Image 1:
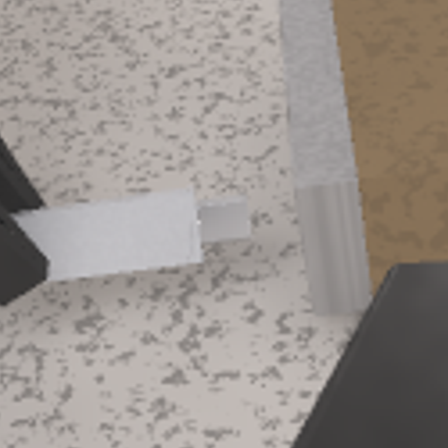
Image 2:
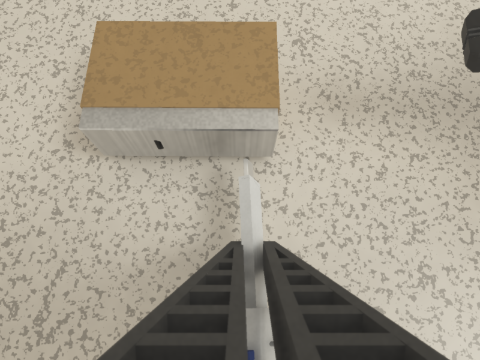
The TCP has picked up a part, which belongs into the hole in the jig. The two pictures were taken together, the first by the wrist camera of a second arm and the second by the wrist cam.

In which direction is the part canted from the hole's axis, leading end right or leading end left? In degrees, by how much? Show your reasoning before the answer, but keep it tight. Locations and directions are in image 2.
Leading end at [248, 161]
50 mm back along its center line: [256, 311]
If it were straight, that would be at [249, 311]
The difference has a component of 6.5 px right
At about 3.24 px/mm, that's 6.5 / 3.24 = 2.0 mm
Its back end leans asin(2.0 / 50) = 2° that way, so its leading end points left
So: 2 degrees left

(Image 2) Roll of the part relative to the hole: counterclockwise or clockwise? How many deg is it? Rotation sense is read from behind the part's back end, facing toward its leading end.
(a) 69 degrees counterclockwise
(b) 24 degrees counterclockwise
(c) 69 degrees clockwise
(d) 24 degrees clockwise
b

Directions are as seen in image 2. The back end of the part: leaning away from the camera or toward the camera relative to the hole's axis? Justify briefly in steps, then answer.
Leading end at [248, 161]
50 mm back along its center line: [256, 311]
If it were straight, that would be at [249, 311]
The difference has a component of 1.0 px toward the camera
At about 0.53 px/mm, that's 1.0 / 0.53 = 1.9 mm
Its back end leans asin(1.9 / 50) = 2° that way, so its leading end points away from the camera
So: Toward

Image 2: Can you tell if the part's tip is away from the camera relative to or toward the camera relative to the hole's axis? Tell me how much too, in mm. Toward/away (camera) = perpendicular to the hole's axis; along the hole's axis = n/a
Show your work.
Image 2: leading end at [248, 161], hole at [159, 144]
Image 1: leading end at [249, 217], hole at [289, 99]
Let g be the gap along the axis, d the offset away from image 2's camera, and s the offset to the right in image 2
s ≈ 32.6 mm
In image 2 it looks 2.3 mm out along the axis: 0.91 g + 0.42 d - 0.06 s = 2.3
In image 1 it looks 15.9 mm across the axis (down is positive): 0.79 d + 0.61 s = 15.9
Solving: g = 7.0 mm, d = -5.0 mm
So: 5.0 mm toward
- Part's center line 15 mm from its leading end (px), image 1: [144, 231]
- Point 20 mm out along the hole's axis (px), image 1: [165, 115]
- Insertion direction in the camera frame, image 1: [0.99, -0.13, 0.10]
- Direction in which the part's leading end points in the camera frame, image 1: [0.98, -0.13, 0.15]
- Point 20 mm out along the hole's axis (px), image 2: [154, 196]
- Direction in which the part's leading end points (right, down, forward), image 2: [-0.04, -0.93, 0.37]
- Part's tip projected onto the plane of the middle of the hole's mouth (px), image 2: [248, 144]
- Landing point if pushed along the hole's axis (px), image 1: [298, 210]
